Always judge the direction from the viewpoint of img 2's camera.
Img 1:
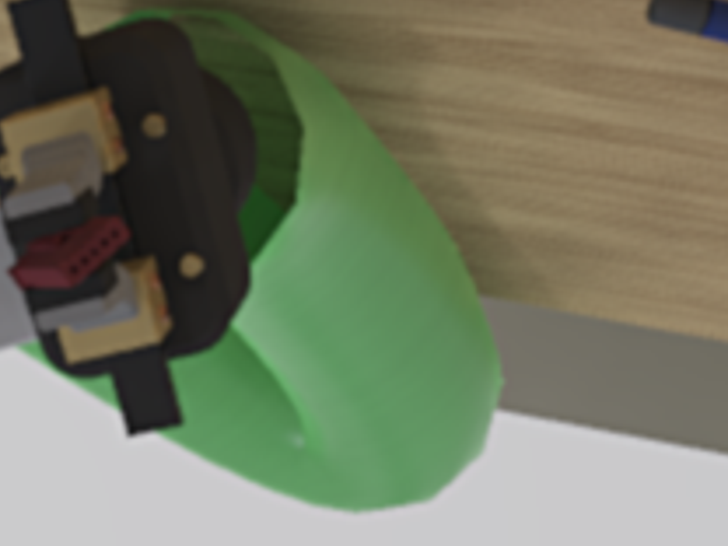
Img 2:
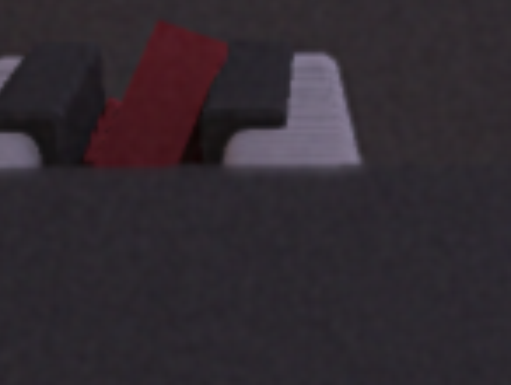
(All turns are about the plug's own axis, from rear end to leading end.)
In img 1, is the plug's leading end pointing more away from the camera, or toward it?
Toward

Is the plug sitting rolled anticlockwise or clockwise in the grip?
Clockwise

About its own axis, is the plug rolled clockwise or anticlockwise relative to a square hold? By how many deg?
Clockwise, 20°

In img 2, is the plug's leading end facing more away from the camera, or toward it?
Away
